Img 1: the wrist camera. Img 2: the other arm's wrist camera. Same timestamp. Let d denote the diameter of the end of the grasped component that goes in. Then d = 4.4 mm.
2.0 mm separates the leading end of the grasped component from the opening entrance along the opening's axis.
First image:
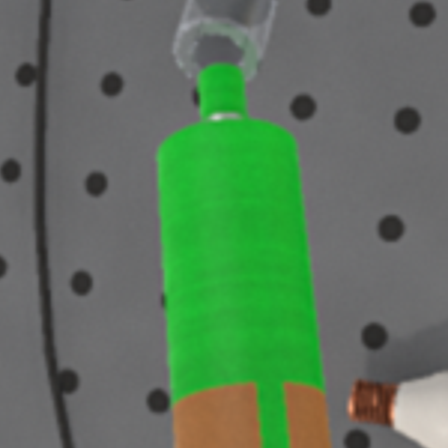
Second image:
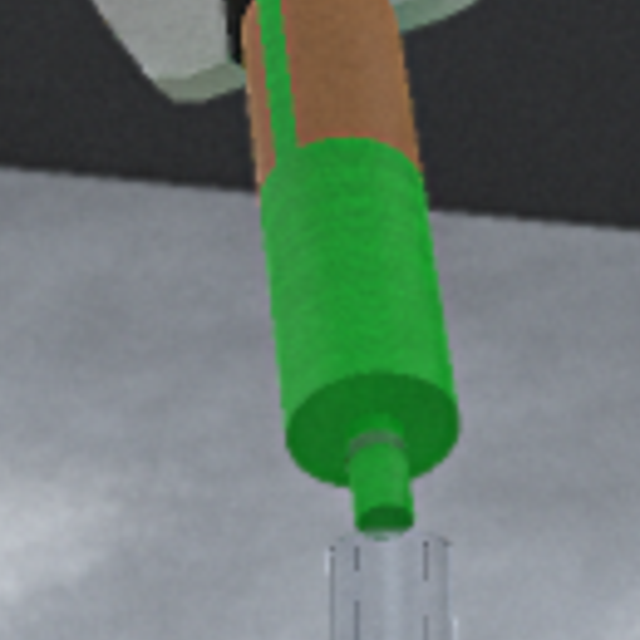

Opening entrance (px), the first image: [217, 55]
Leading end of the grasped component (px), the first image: [220, 75]
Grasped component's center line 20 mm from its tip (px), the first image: [236, 267]
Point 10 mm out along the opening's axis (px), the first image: [197, 123]
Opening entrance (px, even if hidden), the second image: [390, 544]
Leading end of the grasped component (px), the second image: [385, 522]
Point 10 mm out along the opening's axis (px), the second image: [387, 410]
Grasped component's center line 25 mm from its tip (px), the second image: [351, 269]
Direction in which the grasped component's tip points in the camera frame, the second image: [0.12, 0.83, -0.54]
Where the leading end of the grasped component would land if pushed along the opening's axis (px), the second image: [386, 549]
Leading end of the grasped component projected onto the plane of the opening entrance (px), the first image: [224, 63]
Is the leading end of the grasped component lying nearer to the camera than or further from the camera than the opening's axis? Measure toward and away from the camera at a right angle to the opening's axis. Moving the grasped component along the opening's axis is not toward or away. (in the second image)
Further
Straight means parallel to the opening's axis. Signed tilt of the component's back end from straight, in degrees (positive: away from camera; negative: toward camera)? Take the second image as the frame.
+22°
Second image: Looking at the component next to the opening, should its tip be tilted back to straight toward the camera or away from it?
Its tip should be tilted back away from the camera.
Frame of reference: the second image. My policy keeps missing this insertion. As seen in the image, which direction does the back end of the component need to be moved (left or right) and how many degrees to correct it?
Right, 5 degrees
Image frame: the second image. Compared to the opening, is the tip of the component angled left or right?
Right.
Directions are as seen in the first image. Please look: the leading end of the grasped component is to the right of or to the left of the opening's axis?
Right
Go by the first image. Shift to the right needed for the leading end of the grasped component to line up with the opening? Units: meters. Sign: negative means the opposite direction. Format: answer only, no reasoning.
-0.0009
